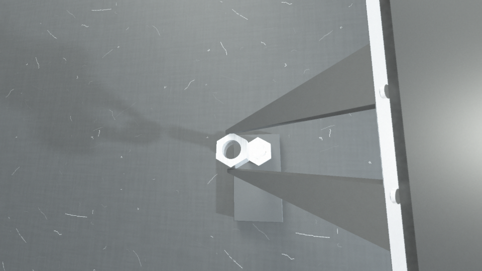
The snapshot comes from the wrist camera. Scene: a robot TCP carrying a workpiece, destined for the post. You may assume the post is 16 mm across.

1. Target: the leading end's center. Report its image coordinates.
[234, 153]
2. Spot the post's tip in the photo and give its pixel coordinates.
[254, 148]
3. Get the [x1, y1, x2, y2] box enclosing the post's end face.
[246, 140, 262, 157]
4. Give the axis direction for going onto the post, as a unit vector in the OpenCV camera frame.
[0.18, 0.13, 0.97]
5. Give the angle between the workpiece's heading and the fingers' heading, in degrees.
45.7°
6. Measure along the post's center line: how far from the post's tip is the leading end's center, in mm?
Unclear when looking along the axis: probably 0 to 19 mm. A side view would help.
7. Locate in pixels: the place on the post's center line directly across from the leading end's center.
[254, 148]
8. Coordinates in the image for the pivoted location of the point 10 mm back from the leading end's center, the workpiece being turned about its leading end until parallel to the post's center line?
[232, 152]
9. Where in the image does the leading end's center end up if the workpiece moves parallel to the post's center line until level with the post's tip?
[235, 153]
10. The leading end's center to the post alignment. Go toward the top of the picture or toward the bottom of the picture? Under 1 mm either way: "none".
Up
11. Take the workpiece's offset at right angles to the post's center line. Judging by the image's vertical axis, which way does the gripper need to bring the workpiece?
Up
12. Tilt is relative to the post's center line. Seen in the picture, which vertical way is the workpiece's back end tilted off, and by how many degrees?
Up, 9.9°
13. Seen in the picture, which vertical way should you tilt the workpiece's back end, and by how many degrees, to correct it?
Down, 9.9°
